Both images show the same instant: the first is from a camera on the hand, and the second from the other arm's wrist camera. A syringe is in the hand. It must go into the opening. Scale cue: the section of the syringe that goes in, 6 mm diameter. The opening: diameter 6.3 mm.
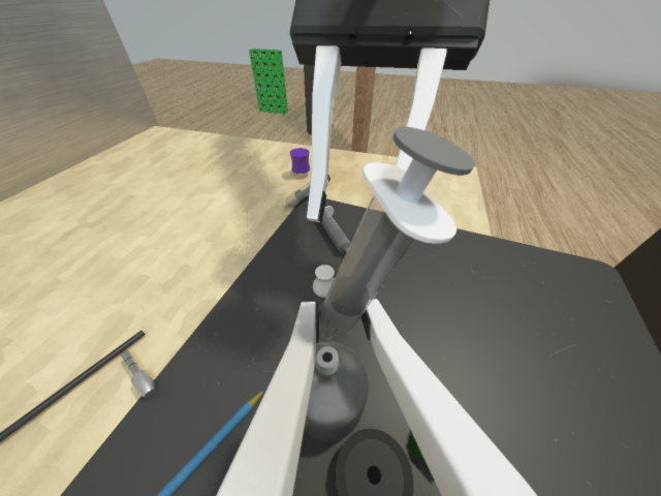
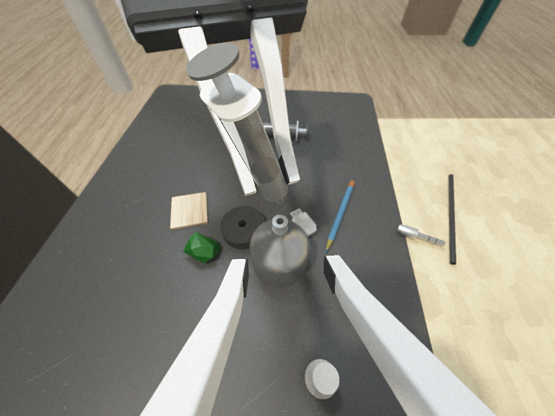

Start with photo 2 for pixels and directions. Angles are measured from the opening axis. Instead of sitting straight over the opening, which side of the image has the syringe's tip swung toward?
Right

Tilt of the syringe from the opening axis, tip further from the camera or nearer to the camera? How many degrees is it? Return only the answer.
further, 5 deg

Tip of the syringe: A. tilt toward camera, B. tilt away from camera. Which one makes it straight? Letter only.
A

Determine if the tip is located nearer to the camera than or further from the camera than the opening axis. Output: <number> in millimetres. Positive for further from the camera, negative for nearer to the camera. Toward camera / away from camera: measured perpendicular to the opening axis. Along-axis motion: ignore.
-0.1
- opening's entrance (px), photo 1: [327, 357]
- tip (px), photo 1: [327, 335]
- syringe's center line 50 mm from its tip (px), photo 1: [360, 277]
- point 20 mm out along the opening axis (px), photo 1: [327, 342]
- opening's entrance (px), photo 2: [280, 221]
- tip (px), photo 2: [280, 201]
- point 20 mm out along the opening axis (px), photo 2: [280, 207]
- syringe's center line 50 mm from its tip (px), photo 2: [257, 155]
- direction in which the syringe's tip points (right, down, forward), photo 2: [0.26, 0.49, 0.83]
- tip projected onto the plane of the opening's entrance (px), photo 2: [280, 221]
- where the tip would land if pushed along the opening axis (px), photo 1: [327, 356]

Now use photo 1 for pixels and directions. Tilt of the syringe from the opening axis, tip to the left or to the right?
left

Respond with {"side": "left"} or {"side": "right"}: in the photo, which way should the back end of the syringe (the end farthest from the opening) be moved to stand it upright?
{"side": "left"}
